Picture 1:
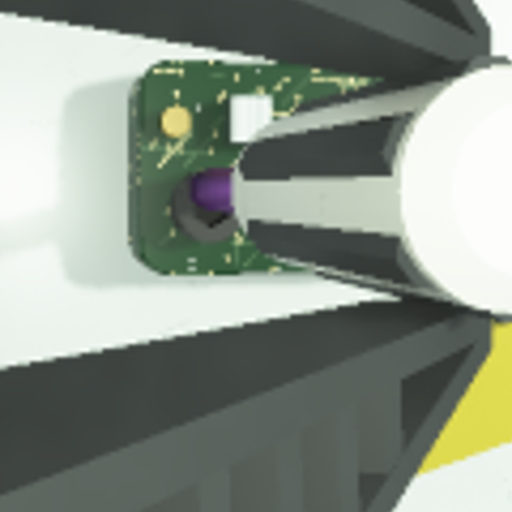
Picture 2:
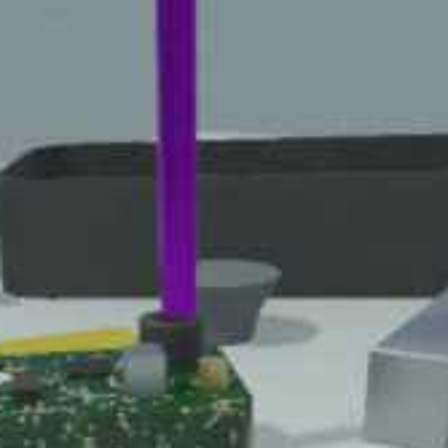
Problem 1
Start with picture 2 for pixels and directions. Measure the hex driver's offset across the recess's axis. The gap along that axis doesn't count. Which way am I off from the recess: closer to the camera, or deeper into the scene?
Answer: Closer to the camera.
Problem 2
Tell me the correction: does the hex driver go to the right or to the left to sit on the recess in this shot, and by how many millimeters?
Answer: To the left, 1.6 millimeters
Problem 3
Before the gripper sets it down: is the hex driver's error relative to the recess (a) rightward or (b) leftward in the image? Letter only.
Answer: a
